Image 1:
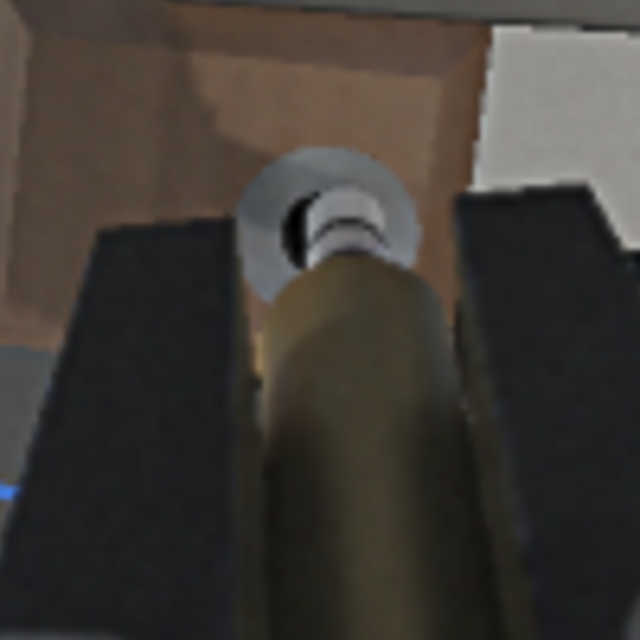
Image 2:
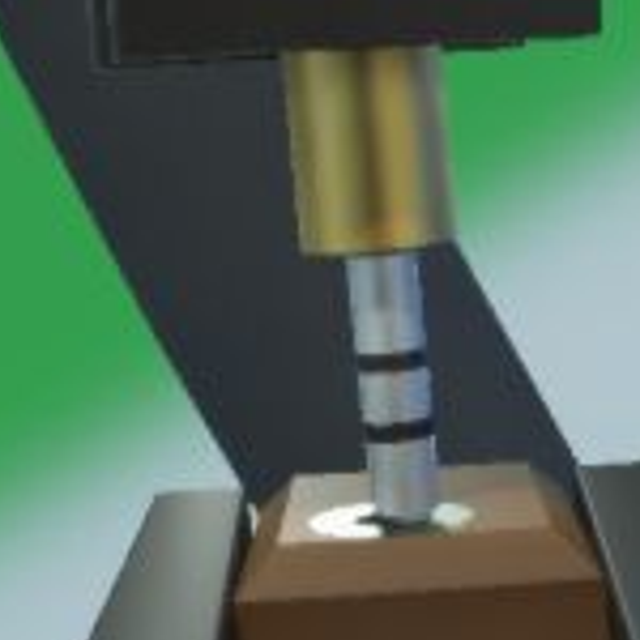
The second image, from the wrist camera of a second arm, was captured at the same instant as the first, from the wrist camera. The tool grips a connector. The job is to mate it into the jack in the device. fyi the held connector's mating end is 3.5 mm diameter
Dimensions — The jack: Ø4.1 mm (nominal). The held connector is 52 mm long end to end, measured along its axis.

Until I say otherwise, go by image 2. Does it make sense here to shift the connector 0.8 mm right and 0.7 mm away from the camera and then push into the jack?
Not yet. That move goes the wrong way. Swing the connector's tail end 2° right, pivoting on its leading end. Shift the connector 0.8 mm left and 0.7 mm away from the camera. Then slide it straight in.
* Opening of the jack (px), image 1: (325, 234)
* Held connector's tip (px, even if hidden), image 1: (344, 220)
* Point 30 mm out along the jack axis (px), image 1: (348, 508)
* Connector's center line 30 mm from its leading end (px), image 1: (374, 520)
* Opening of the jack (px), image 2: (392, 519)
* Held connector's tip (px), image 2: (408, 517)
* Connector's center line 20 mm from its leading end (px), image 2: (368, 124)
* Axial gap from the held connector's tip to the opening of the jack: 0.2 mm
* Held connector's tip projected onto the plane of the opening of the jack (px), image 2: (408, 521)
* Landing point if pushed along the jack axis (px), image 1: (343, 218)
